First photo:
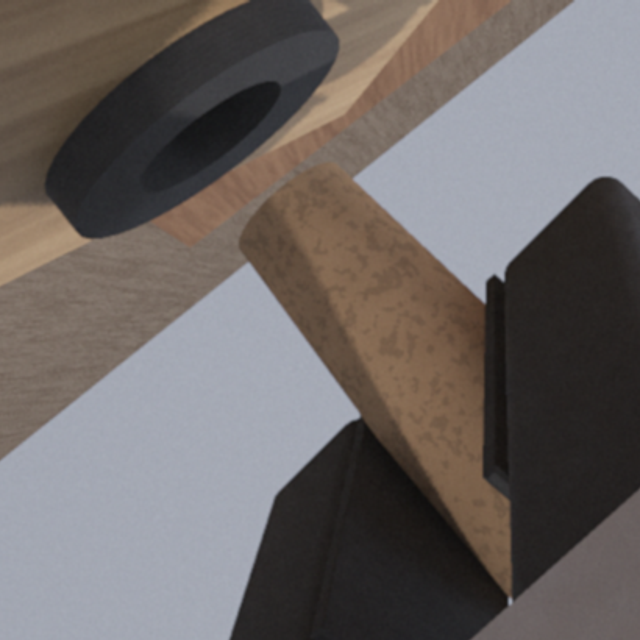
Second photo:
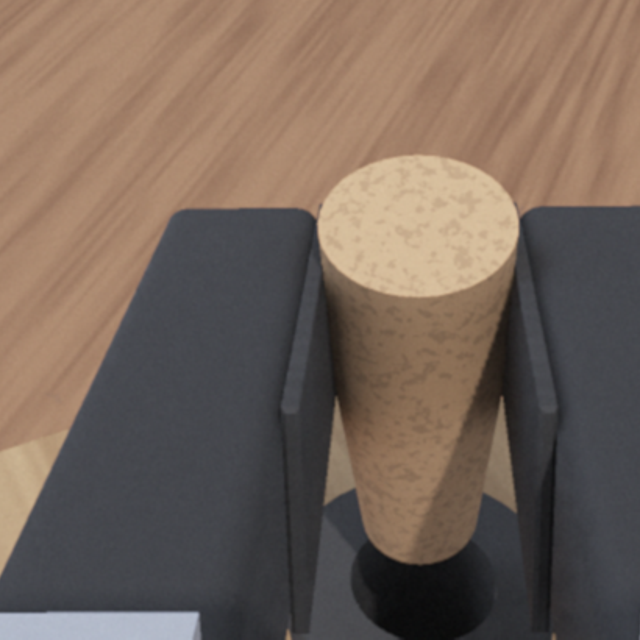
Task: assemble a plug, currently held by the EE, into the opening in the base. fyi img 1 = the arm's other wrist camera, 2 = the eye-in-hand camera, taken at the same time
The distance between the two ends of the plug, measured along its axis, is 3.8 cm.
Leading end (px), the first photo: (289, 208)
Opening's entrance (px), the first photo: (211, 138)
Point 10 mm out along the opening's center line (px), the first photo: (287, 235)
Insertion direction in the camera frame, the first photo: [-0.62, -0.79, 0.00]
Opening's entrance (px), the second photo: (423, 580)
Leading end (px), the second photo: (419, 514)
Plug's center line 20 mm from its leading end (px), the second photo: (419, 378)
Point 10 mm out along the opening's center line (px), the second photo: (434, 512)
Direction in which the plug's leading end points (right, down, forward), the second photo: [0.01, 0.68, 0.73]
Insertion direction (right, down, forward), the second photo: [-0.09, 0.76, 0.64]
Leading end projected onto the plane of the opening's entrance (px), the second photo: (411, 569)
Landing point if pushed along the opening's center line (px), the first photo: (227, 128)
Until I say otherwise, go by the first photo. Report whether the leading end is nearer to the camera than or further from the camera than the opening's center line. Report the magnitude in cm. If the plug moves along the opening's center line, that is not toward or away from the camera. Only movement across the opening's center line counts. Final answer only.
0.1 cm further
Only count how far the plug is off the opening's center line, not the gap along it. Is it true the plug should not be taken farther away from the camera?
Yes
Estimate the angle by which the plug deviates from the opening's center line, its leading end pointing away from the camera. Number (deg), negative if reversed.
8
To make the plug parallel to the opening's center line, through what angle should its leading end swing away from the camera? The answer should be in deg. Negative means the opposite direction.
-8
